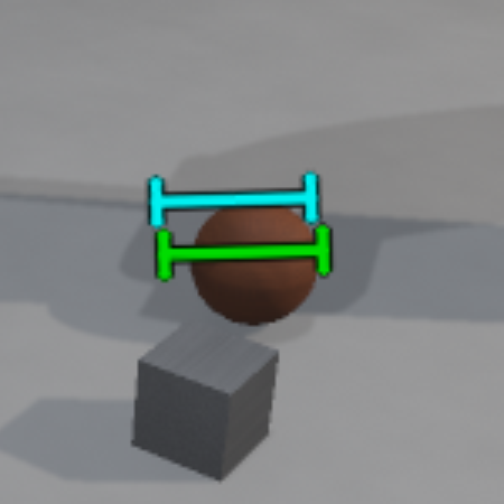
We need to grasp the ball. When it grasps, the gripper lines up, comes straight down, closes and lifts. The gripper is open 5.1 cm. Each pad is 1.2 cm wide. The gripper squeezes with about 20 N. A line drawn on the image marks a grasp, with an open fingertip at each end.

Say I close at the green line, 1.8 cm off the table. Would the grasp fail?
No
